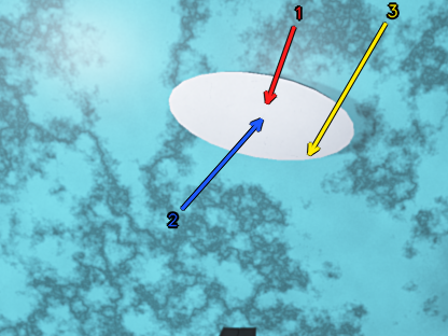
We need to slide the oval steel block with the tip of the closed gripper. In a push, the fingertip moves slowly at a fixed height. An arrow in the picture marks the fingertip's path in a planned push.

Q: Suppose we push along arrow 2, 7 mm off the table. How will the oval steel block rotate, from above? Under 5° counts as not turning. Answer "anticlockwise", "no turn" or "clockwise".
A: no turn
